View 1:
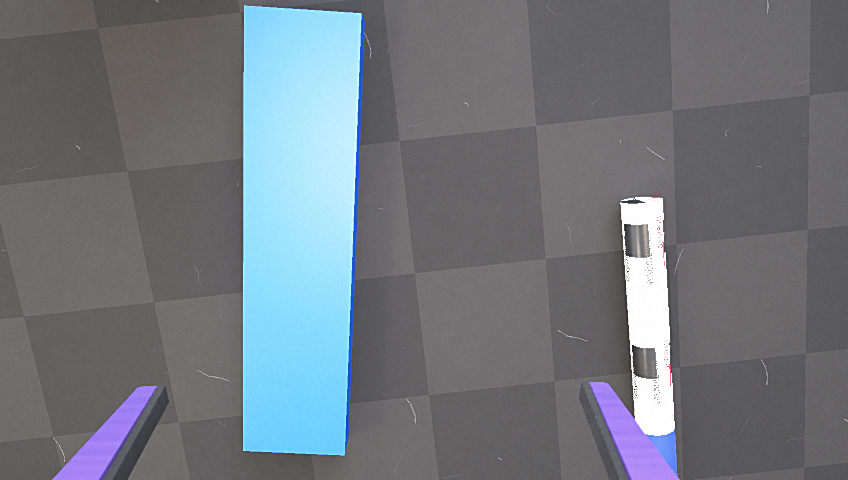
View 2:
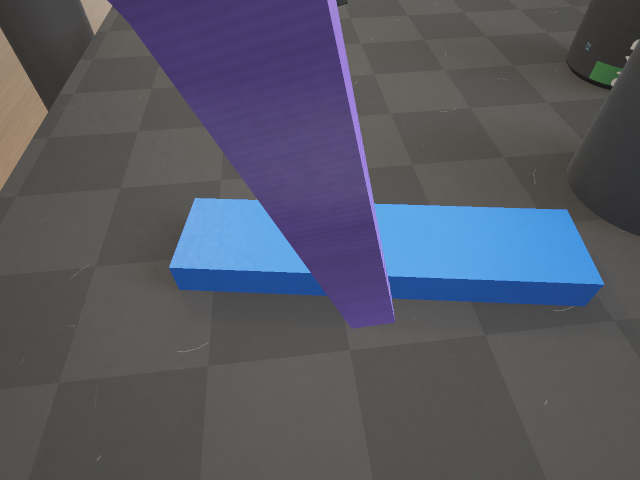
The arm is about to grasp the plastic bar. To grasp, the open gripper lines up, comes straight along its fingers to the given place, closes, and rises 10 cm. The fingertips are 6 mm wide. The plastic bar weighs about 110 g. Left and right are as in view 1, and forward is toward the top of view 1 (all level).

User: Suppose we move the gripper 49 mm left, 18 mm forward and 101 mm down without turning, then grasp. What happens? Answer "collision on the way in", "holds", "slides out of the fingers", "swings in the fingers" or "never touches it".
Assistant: holds

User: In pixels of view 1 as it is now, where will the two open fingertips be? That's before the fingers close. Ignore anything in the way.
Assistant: (143, 245) and (397, 244)
